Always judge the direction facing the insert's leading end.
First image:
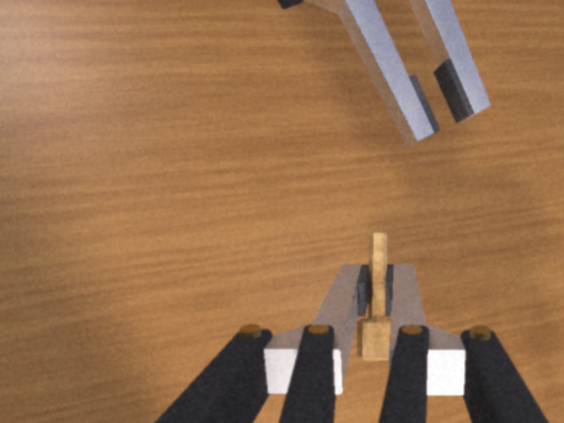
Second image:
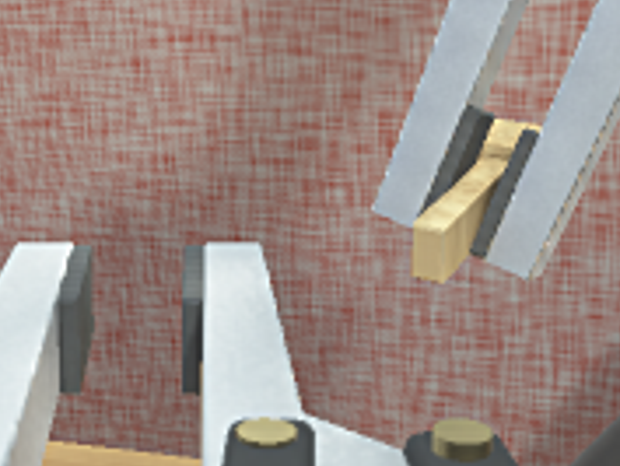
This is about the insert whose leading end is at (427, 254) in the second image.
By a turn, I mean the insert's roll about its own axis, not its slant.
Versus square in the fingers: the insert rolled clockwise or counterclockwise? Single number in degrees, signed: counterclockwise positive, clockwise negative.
14
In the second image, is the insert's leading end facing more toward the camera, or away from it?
toward
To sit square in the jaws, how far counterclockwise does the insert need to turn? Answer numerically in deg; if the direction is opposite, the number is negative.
-14
